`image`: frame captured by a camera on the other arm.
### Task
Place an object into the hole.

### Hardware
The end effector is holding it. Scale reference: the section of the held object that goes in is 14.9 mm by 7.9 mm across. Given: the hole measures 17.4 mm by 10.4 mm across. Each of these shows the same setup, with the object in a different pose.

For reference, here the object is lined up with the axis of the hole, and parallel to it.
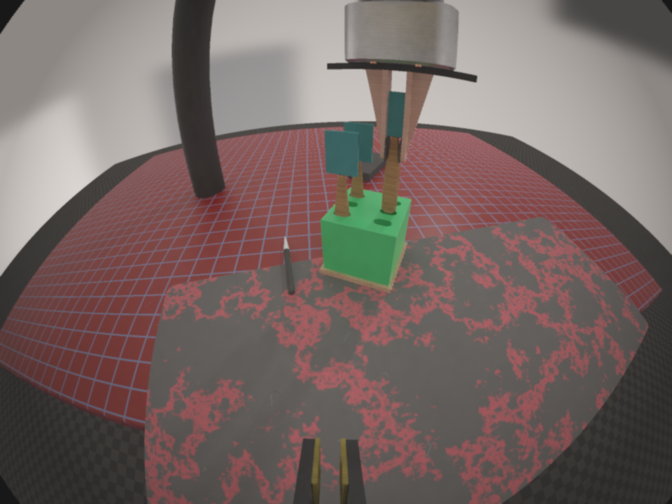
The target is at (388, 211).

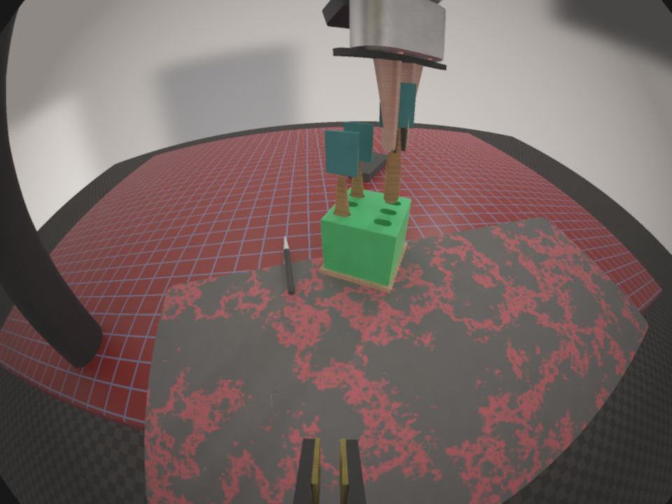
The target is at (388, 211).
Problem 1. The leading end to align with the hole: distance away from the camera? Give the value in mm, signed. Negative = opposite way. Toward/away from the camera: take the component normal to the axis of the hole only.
-5.2
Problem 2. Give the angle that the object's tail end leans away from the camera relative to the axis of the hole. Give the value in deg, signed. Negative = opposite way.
-3
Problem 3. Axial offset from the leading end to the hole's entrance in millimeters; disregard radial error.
8.4 mm

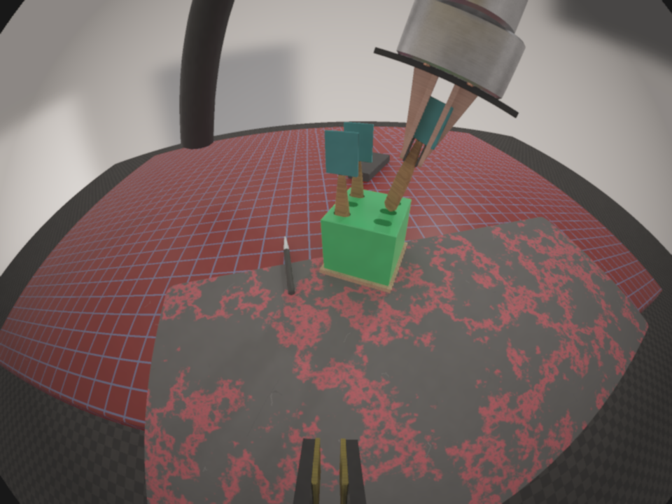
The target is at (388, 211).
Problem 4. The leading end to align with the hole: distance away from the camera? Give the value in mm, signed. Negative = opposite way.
-1.8
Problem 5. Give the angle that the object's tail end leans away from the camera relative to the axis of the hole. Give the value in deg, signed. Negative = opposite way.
-4
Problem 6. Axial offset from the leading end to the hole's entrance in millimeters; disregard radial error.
2.6 mm

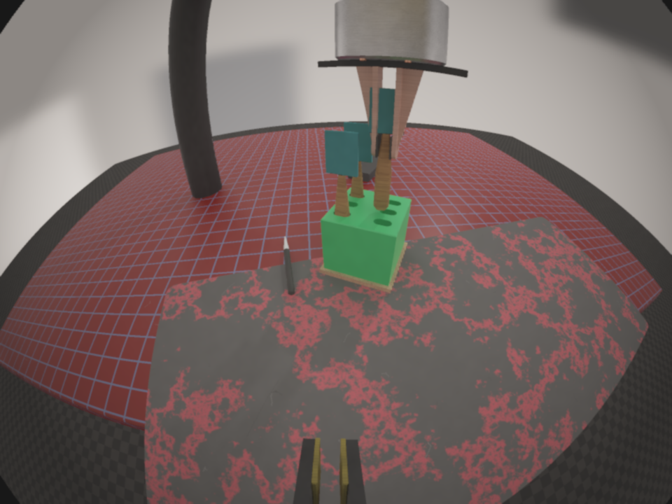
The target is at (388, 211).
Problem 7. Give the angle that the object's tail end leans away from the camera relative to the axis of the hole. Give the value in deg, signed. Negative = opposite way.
0
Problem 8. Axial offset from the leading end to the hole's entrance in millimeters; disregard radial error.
2.5 mm

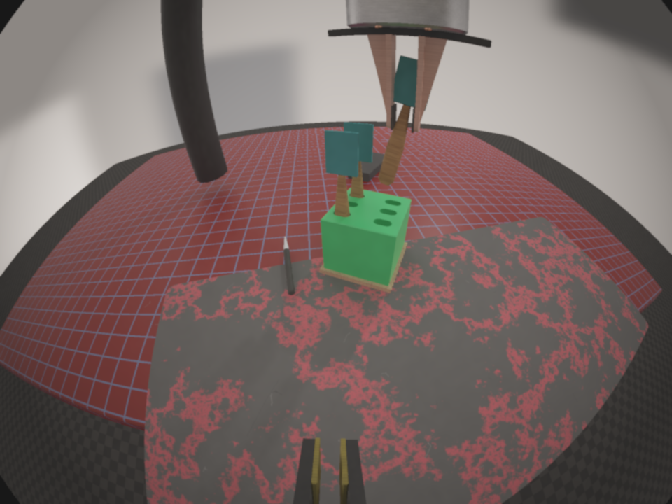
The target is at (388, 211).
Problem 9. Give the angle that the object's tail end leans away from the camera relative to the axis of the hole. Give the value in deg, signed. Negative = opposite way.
-3
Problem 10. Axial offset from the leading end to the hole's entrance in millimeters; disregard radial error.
30.8 mm
